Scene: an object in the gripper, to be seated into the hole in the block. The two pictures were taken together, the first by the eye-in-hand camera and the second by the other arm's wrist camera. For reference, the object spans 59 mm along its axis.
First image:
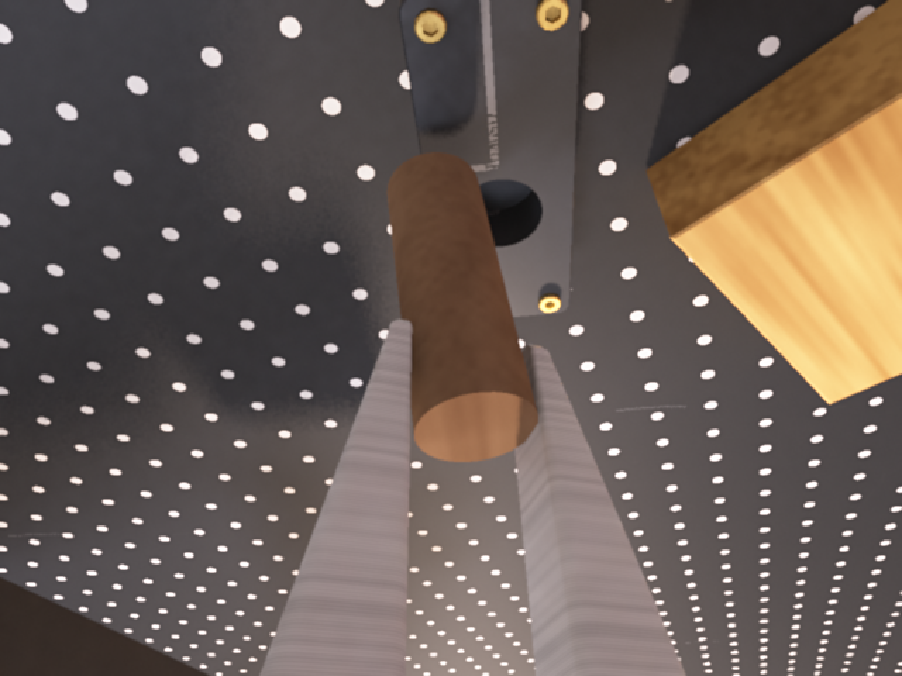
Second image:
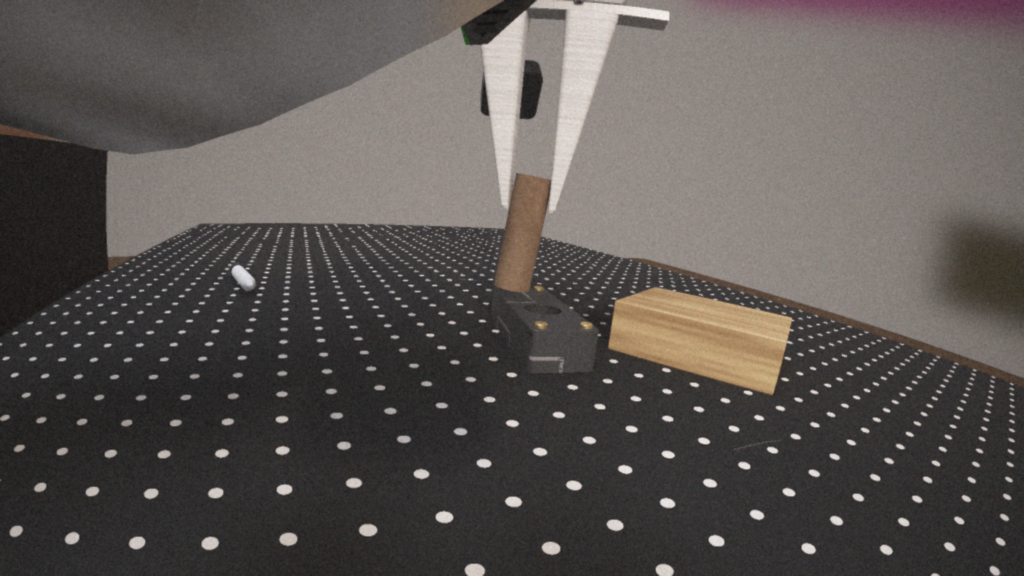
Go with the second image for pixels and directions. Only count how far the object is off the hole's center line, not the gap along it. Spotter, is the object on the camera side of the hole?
No
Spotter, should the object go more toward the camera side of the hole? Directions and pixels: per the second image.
Yes
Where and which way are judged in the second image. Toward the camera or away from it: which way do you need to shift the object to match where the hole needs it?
Toward
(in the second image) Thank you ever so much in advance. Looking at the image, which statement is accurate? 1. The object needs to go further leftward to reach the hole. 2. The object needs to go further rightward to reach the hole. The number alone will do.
2
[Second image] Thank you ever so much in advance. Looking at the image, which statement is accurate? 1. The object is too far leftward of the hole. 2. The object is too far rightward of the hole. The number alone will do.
1
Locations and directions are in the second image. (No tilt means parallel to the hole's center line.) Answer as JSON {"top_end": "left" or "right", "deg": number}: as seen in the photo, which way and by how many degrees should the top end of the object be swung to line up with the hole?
{"top_end": "left", "deg": 6}
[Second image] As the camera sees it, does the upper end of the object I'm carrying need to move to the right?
No
